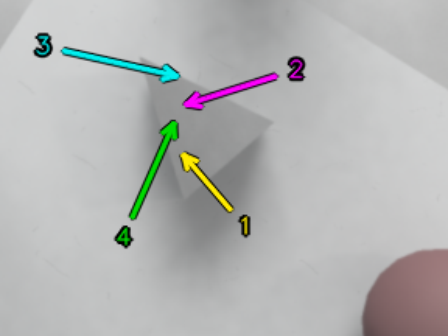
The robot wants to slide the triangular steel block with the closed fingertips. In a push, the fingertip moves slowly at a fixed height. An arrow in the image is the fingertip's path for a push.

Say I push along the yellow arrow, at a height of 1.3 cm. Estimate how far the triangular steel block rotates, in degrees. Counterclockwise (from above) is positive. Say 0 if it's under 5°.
-34
